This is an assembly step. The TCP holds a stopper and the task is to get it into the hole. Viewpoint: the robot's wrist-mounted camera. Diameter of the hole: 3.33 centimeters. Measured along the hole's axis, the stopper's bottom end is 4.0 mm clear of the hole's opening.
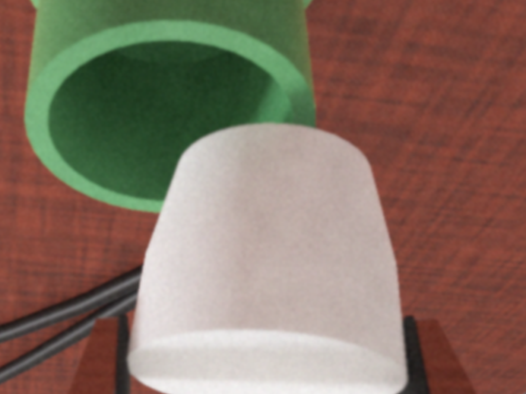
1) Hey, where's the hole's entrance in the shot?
(170, 131)
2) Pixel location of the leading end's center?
(273, 177)
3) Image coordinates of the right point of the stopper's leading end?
(369, 181)
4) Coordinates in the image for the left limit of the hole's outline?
(50, 136)
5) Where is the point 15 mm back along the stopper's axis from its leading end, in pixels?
(268, 275)
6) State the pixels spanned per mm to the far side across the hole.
4.8
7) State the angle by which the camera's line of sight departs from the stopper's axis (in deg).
59.9
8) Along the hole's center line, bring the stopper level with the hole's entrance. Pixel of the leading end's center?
(271, 154)
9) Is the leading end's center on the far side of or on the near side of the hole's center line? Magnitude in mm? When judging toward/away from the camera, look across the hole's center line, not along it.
6.0 mm to the far side
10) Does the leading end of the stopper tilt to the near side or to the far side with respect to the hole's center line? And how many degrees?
6.7° to the near side
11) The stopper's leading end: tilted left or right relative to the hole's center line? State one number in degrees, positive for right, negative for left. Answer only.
5.5
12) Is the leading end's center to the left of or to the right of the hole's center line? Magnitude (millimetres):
13.9 mm right
